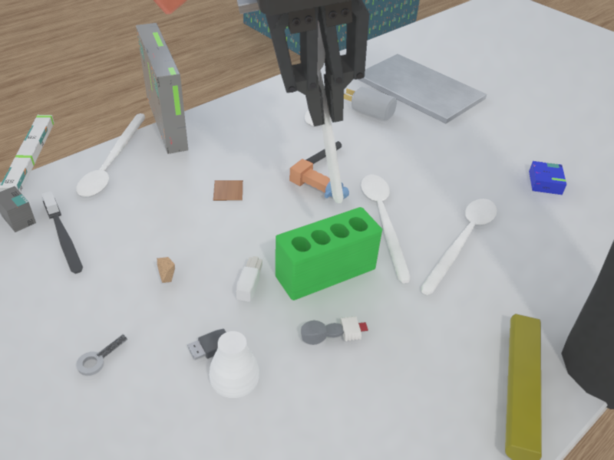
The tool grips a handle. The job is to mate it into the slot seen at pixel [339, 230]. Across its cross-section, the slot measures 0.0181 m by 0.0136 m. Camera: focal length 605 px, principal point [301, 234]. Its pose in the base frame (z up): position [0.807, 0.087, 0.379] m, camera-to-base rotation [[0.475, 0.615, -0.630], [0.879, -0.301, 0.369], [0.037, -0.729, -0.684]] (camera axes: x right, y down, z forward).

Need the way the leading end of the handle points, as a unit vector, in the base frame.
[0.37, 0.03, -0.93]

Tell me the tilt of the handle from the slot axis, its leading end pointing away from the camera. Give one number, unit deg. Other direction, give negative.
-17

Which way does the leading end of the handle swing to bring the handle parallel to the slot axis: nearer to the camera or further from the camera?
further

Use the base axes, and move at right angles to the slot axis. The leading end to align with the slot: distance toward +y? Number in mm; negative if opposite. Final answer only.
-5.4

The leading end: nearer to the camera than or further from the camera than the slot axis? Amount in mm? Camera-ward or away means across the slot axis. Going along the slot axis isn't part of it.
further, 14.0 mm

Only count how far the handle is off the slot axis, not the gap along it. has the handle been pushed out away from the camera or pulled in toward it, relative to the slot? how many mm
pushed out away from the camera, 14.0 mm

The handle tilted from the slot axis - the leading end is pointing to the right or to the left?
right

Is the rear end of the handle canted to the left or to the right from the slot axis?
left

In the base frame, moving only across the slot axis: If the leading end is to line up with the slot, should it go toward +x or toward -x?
+x

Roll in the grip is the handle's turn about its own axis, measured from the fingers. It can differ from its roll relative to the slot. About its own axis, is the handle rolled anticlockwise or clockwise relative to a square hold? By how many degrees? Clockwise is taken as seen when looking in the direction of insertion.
anticlockwise, 24°

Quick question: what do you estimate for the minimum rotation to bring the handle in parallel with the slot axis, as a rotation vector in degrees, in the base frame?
[-2, 22, 0]

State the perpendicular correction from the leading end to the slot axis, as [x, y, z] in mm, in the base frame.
[13.3, -5.4, 0.0]
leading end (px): [338, 201]
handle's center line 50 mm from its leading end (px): [329, 143]
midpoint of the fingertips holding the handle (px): [325, 114]
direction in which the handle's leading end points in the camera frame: [0.17, 0.89, 0.42]
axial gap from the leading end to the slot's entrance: 18.5 mm
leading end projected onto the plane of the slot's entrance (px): [337, 218]
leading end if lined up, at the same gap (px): [341, 213]
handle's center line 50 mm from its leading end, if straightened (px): [344, 151]
